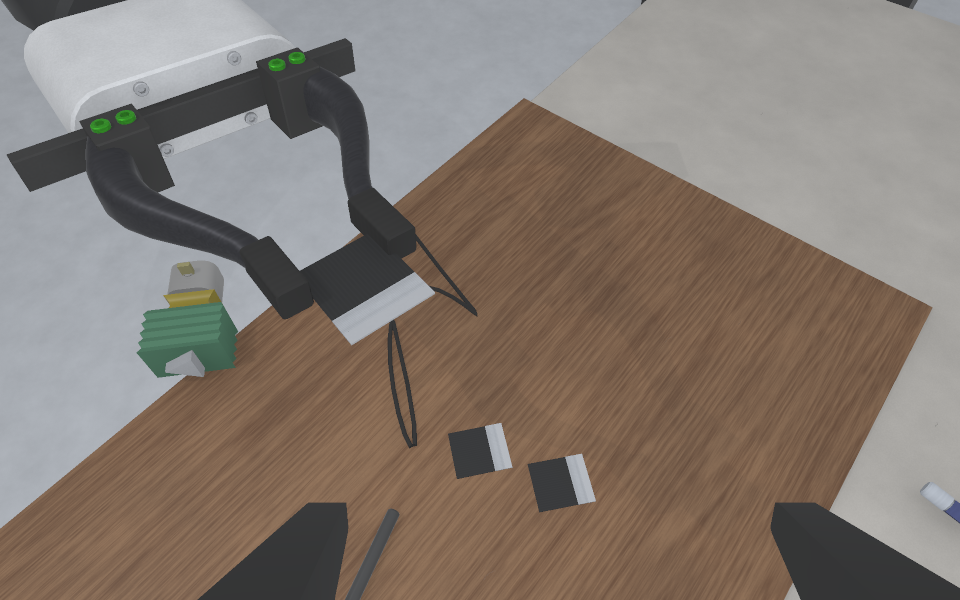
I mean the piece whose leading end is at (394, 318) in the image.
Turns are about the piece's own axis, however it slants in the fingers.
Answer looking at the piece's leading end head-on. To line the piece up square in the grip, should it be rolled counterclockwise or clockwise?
clockwise

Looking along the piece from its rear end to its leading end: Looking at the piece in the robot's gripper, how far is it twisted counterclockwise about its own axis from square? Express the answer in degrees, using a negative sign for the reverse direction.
-3

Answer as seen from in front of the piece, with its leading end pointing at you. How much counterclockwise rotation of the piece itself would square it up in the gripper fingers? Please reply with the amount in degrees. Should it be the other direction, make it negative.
-3
